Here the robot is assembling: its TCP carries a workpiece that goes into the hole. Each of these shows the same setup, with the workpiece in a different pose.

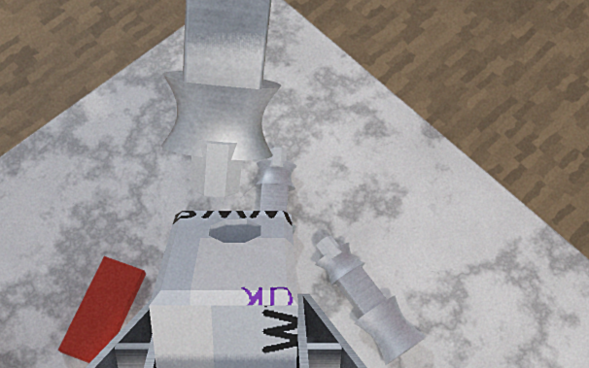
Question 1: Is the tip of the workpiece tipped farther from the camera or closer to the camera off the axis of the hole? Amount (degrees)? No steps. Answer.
farther, 1.8°
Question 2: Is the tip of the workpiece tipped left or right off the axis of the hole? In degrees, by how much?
left, 6.3°
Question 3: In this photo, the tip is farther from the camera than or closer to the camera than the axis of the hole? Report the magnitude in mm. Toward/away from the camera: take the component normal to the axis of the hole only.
farther, 6.0 mm
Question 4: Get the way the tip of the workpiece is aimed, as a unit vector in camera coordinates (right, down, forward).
[-0.11, 0.84, 0.53]

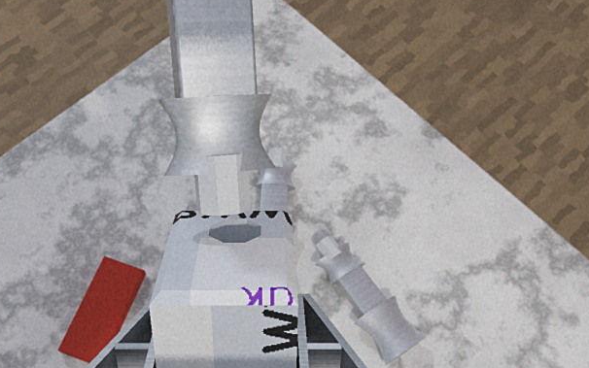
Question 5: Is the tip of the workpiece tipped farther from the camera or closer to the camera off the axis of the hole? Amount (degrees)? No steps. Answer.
closer, 16.6°
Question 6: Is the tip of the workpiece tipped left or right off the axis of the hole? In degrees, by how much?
right, 2.0°
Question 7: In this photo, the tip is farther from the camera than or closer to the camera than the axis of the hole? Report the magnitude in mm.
closer, 0.3 mm
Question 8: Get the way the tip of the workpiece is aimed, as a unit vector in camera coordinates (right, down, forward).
[0.05, 0.97, 0.25]

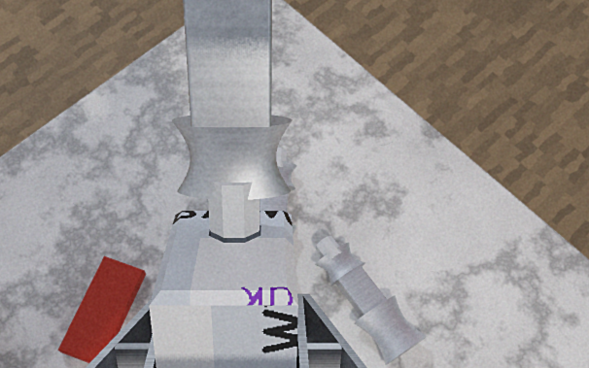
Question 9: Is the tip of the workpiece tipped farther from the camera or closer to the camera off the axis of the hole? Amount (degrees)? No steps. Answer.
0.0°
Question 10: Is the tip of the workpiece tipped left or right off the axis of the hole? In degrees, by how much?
0.0°
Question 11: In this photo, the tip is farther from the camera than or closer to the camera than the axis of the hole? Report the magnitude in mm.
0.0 mm
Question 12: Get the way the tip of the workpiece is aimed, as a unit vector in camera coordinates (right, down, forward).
[0.00, 0.86, 0.52]

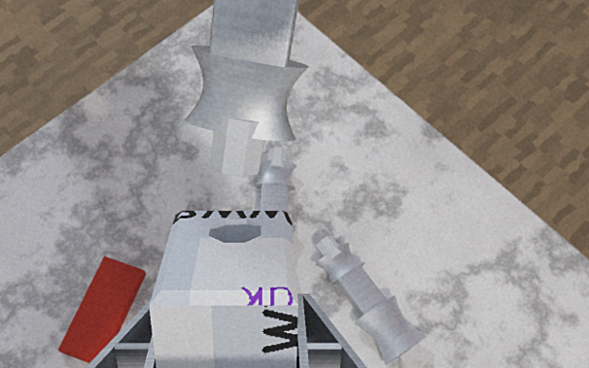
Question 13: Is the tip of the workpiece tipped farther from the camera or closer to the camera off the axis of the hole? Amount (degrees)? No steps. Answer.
0.0°
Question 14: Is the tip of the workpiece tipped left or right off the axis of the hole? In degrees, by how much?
left, 8.7°
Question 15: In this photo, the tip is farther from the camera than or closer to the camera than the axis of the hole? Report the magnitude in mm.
farther, 6.6 mm
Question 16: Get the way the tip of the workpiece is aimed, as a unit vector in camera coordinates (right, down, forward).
[-0.15, 0.85, 0.50]

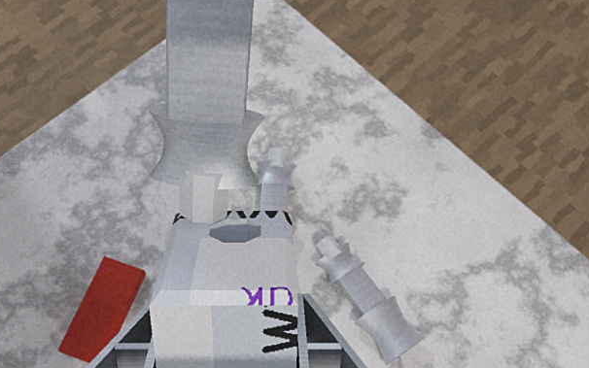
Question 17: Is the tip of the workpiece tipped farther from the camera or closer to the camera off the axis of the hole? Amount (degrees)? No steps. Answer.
farther, 6.9°
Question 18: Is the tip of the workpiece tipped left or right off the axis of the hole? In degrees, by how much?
left, 4.6°
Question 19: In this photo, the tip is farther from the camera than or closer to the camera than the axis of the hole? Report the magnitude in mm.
farther, 7.4 mm
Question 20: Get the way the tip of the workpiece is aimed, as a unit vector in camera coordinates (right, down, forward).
[-0.09, 0.79, 0.61]

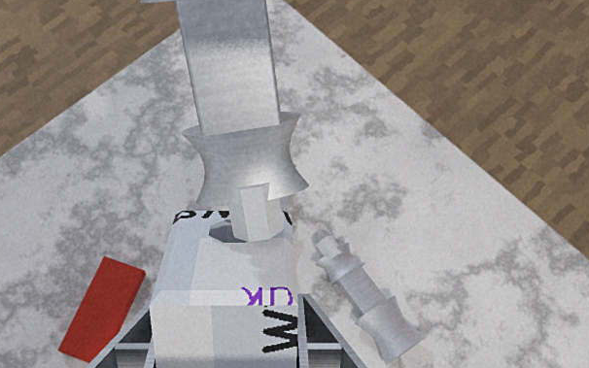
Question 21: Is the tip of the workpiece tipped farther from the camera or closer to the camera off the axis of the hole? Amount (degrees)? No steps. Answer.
farther, 0.2°
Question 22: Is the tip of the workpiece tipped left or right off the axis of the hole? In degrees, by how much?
right, 7.9°
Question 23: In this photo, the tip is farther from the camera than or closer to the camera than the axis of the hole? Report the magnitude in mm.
closer, 1.3 mm
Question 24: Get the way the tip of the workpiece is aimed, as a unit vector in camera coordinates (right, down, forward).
[0.14, 0.84, 0.52]

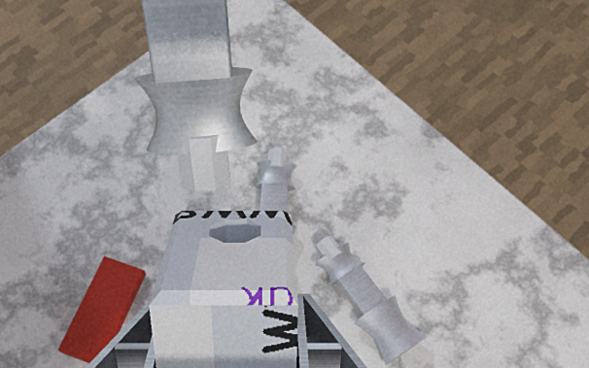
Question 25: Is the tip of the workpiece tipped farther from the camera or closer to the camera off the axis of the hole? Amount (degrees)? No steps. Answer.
farther, 1.6°
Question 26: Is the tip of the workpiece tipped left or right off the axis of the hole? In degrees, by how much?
right, 3.2°
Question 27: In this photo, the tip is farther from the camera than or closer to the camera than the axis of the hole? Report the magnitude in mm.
farther, 7.4 mm
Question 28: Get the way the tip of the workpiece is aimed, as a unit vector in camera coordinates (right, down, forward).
[0.05, 0.84, 0.54]

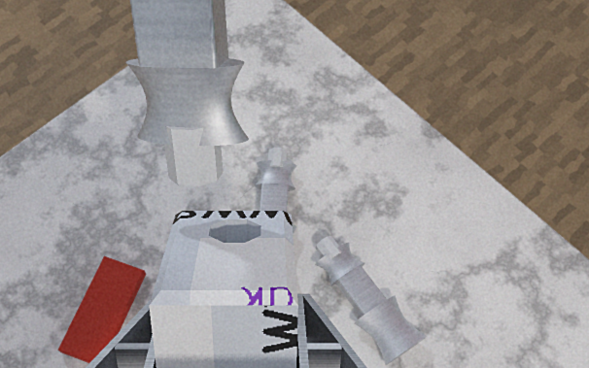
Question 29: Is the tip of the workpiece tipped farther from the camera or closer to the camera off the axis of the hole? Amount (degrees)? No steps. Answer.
farther, 0.4°
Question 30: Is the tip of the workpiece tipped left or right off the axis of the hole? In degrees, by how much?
right, 2.2°
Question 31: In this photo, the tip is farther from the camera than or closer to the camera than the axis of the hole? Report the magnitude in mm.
farther, 2.8 mm
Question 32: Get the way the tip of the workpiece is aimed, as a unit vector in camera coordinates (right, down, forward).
[0.04, 0.85, 0.52]
